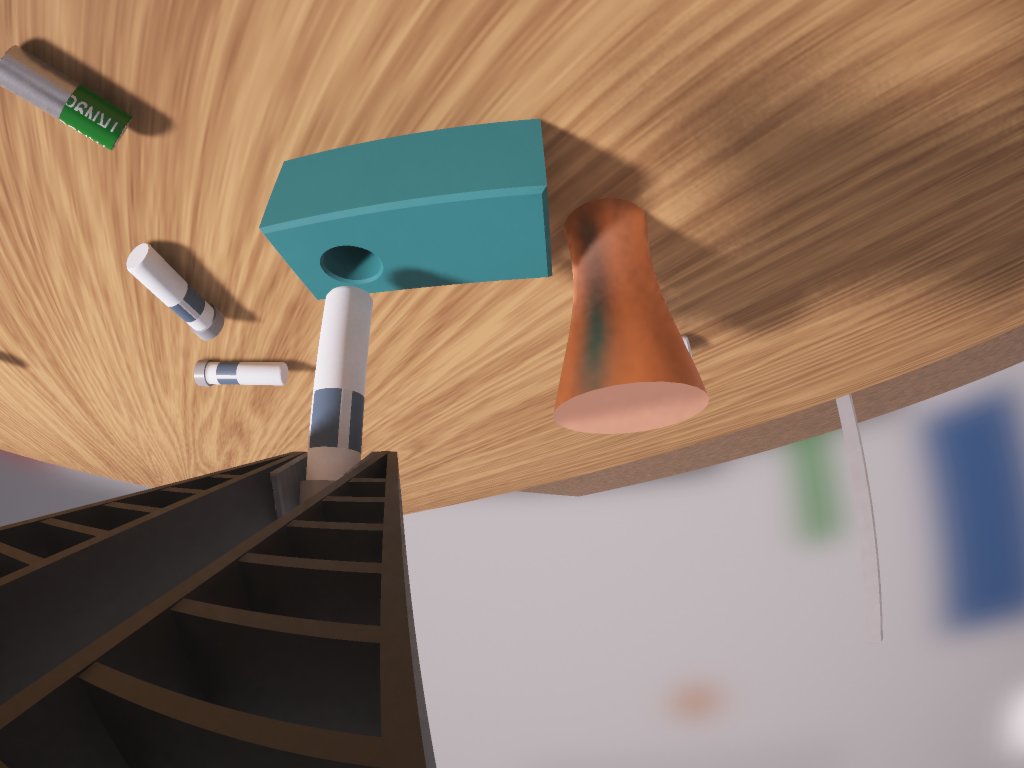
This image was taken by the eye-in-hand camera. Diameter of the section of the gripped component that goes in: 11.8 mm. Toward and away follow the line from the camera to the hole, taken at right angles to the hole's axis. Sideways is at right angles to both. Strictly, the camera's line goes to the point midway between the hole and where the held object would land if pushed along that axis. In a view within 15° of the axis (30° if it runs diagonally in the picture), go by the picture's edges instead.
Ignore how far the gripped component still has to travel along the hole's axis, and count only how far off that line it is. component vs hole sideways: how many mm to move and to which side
1.1 mm, left
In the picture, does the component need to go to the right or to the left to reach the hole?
It needs to go to the left.
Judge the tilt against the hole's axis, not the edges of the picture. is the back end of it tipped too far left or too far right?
right
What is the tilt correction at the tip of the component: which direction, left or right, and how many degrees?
Right, 2°
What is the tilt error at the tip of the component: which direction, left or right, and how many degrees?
Left, 2°
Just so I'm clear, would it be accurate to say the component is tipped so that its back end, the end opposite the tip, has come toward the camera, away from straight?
No
